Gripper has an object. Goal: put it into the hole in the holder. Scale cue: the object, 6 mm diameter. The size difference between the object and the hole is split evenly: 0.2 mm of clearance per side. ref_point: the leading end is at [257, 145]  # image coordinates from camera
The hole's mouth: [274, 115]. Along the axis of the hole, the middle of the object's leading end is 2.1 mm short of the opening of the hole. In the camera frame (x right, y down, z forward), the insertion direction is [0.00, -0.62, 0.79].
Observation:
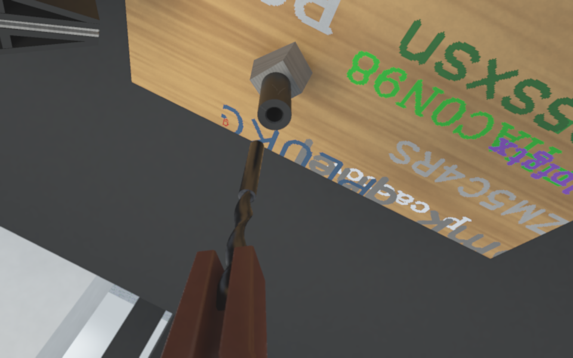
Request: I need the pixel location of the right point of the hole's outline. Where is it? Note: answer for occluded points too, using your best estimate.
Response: [282, 116]

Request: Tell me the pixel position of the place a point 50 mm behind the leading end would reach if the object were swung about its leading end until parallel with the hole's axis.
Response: [246, 235]

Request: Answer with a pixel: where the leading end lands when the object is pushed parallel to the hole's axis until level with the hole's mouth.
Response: [257, 143]

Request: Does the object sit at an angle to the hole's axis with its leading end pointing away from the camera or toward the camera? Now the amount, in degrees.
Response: away, 1 deg

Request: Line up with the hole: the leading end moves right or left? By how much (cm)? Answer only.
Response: right, 0.58 cm

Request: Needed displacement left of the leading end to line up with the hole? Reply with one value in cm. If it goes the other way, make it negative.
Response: -0.58

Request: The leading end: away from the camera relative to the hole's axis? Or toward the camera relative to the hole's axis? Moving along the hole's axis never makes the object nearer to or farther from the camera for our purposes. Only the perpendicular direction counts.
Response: away

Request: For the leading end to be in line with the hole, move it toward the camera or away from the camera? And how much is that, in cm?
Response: toward, 1.37 cm

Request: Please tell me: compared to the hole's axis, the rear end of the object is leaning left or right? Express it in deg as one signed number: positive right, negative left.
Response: -2

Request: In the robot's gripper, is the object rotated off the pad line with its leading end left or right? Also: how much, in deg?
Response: right, 2 deg
